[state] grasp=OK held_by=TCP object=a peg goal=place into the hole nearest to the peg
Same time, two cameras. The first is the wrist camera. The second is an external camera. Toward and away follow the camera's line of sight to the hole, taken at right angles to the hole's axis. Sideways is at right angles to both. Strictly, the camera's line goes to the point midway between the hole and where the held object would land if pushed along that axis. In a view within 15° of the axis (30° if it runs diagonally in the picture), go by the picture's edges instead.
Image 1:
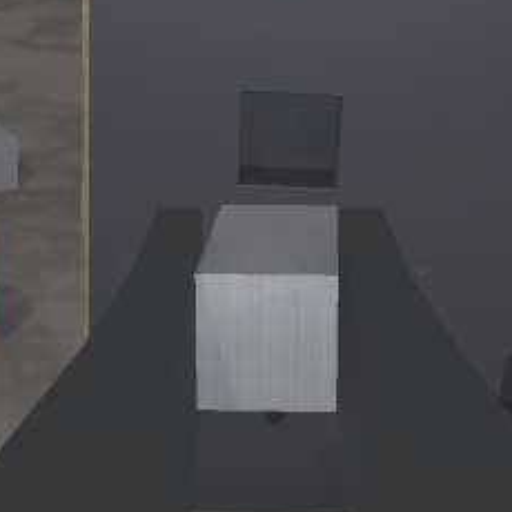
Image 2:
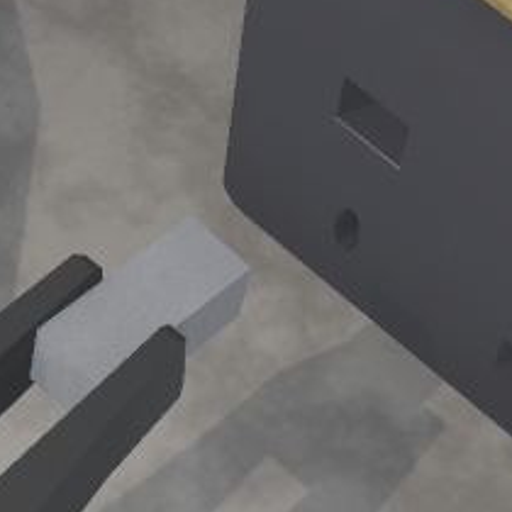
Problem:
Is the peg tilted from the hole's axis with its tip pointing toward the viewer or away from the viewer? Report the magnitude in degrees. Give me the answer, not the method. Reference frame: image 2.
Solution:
away, 9 degrees
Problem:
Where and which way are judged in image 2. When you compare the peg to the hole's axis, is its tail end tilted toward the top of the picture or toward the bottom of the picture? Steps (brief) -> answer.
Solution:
Tip at [215, 266]
20 mm back along its center line: [111, 344]
If it were straight, that would be at [114, 361]
The difference has a component of 14.5 px toward the top of the picture
At about 7.49 px/mm, that's 14.5 / 7.49 = 1.9 mm
Its tail end leans asin(1.9 / 20) = 5° that way, so its tip points toward the bottom of the picture
Final answer: up
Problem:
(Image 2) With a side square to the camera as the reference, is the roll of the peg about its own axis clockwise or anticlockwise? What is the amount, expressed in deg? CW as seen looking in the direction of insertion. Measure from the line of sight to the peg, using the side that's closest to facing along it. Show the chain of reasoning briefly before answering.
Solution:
Across its tip, its midline runs from [185, 239] to [245, 292]
Square to the camera, that would run from [189, 232] to [240, 299]
So it's rolled about 22° anticlockwise
Final answer: anticlockwise, 22 degrees
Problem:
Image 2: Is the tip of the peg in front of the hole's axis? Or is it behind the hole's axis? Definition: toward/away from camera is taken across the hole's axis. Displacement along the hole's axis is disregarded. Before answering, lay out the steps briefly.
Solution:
Image 2: tip at [215, 266], hole at [371, 122]
Image 1: tip at [279, 260], hole at [289, 141]
Let g be the gap along the axis, d the offset away from image 2's camera, and s the offset downward in image 2
s ≈ -0.6 mm
In image 2 it looks 28.9 mm out along the axis: 0.9 g + 0.44 d = 28.9
In image 1 it looks 12.0 mm out along the axis: 0.32 g + 0.88 d + 0.34 s = 12.0
Solving: g = 30.8 mm, d = 2.7 mm
Final answer: behind
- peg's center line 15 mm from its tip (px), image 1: [273, 299]
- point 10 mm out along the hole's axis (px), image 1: [290, 169]
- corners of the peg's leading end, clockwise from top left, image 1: [221, 204], [336, 205], [335, 316], [222, 315]
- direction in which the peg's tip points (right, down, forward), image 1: [0.04, -0.23, 0.97]
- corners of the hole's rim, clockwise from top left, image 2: [344, 76], [409, 127], [398, 168], [335, 118]
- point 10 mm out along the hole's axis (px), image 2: [324, 167]
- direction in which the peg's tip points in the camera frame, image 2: [0.72, -0.50, 0.47]
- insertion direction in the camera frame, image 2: [0.70, -0.63, 0.34]
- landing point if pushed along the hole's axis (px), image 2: [362, 125]
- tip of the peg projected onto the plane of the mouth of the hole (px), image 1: [277, 158]
